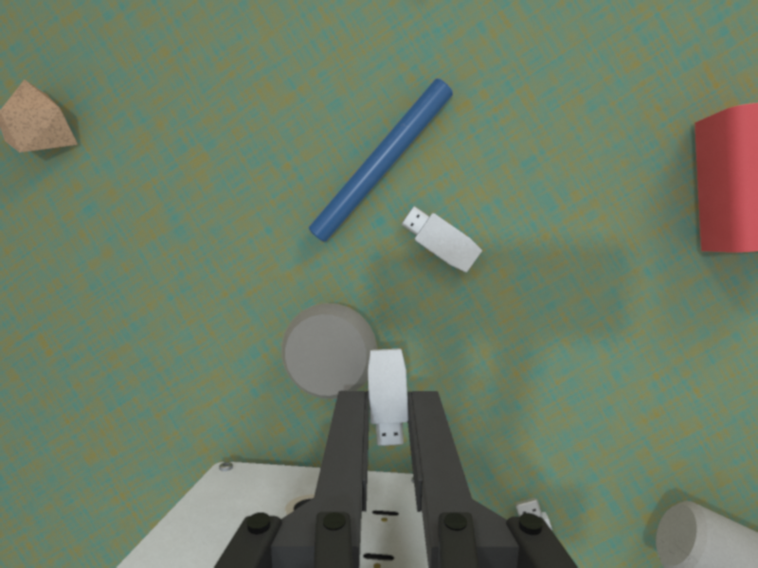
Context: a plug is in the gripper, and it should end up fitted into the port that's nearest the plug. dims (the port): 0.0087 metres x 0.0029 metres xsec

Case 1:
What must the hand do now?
Swing the plug's rear end 4.5° right and 7.2° closer to the camera, pivoting on its tip. Roll it 5.7° clockwise, as seen from its rear end. Shift the plug 1 mm left and 2 mm farther from the camera. Then guide it straight in.
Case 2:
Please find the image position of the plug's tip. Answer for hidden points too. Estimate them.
(390, 444)
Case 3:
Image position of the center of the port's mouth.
(385, 513)
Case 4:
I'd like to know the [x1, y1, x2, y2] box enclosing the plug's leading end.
[377, 442, 403, 445]
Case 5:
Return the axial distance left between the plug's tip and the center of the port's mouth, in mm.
23
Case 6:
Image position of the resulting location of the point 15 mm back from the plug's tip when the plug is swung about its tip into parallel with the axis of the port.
(391, 396)
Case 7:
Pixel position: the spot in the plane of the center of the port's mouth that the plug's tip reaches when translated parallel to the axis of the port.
(388, 516)
